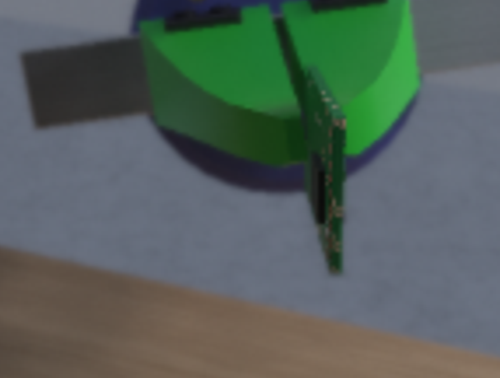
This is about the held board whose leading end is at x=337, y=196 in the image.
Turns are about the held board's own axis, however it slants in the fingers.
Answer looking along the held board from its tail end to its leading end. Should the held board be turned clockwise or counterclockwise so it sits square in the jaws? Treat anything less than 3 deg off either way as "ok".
Clockwise

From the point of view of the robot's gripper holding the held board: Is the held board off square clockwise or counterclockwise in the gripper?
Counterclockwise
